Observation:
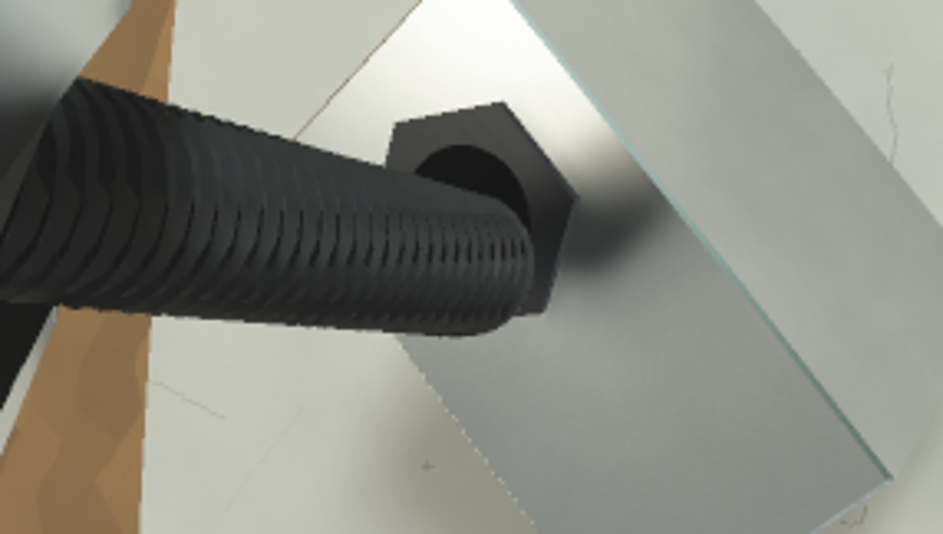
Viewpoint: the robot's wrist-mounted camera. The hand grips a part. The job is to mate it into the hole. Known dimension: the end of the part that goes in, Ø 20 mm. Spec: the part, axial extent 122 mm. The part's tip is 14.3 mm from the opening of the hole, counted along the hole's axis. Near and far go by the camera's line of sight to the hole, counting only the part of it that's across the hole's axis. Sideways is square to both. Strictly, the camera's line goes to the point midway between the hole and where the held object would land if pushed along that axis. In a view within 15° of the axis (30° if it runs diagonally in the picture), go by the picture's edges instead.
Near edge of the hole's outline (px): x=525, y=194
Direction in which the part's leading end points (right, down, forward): [0.46, 0.20, 0.87]
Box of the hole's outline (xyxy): [404, 144, 530, 287]
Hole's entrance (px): x=465, y=216
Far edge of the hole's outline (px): x=409, y=237
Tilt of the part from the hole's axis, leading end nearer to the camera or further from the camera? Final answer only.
Further
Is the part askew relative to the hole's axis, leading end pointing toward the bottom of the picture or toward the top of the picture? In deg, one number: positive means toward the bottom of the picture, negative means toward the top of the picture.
13
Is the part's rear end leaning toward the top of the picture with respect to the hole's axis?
Yes
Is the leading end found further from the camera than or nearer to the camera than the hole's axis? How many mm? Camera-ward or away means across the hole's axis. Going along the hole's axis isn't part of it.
Nearer, 6.8 mm
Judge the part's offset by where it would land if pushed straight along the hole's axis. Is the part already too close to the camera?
Yes
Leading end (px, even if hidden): x=470, y=266
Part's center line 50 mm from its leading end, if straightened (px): x=236, y=357
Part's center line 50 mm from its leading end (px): x=272, y=231
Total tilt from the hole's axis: 17°
